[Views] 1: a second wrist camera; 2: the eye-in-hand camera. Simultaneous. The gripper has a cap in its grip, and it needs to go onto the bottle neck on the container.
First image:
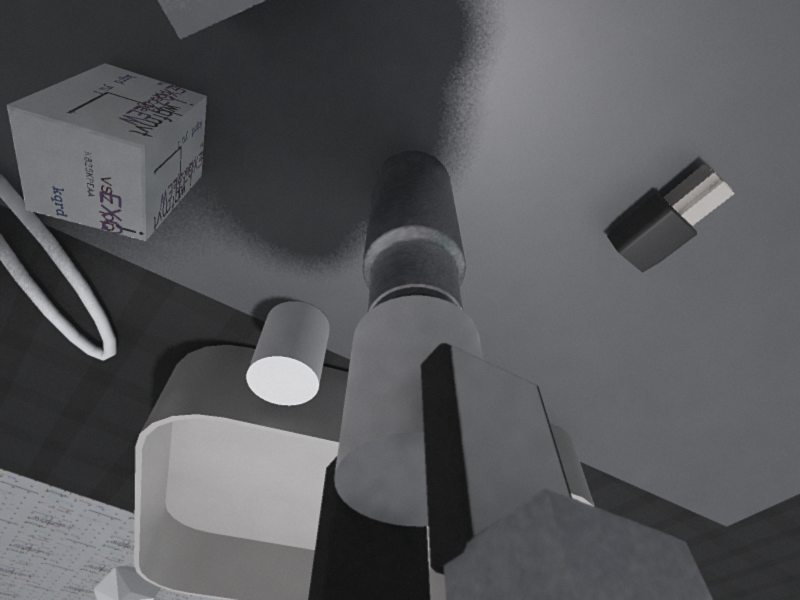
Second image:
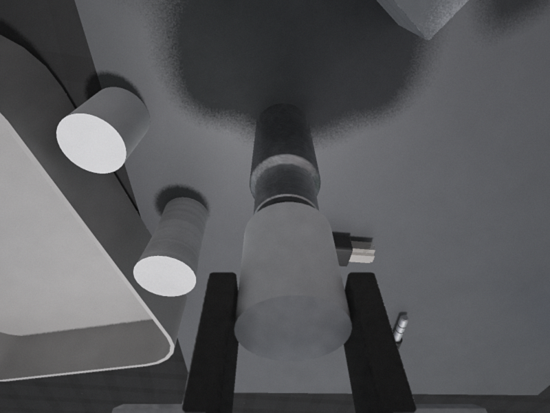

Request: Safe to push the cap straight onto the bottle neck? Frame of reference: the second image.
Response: Yes. It's lined up and straight, so slide it straight on.
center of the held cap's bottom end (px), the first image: (416, 344)
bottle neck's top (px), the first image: (415, 324)
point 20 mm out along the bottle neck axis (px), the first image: (417, 394)
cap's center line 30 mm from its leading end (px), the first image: (419, 474)
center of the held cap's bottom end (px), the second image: (287, 236)
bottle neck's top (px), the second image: (286, 222)
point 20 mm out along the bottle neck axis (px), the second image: (288, 270)
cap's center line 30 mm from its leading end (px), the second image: (292, 325)
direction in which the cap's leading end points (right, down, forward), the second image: [0.00, -0.61, 0.79]
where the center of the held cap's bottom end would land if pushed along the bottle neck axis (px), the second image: (287, 222)
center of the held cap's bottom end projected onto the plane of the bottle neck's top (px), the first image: (415, 324)
